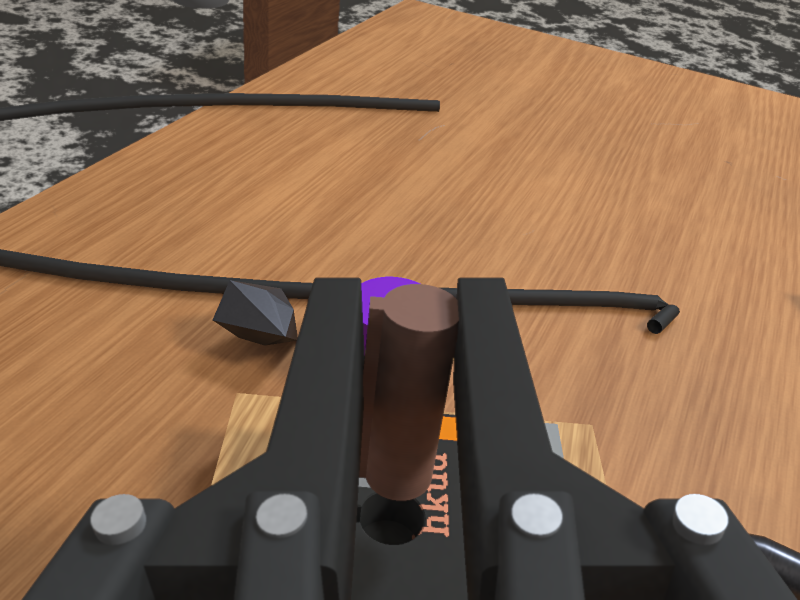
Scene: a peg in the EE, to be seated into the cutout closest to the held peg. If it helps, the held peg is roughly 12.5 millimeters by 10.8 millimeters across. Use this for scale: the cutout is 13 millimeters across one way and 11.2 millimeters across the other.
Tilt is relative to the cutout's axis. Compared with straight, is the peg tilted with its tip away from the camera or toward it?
It's tilted with its tip toward the camera.

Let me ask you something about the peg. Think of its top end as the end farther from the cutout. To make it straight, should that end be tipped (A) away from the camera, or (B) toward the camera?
B

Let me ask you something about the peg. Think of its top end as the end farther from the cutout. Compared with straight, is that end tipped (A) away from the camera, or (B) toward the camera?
A

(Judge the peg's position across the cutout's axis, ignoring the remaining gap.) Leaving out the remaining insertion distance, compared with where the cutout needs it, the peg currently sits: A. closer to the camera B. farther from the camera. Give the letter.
A
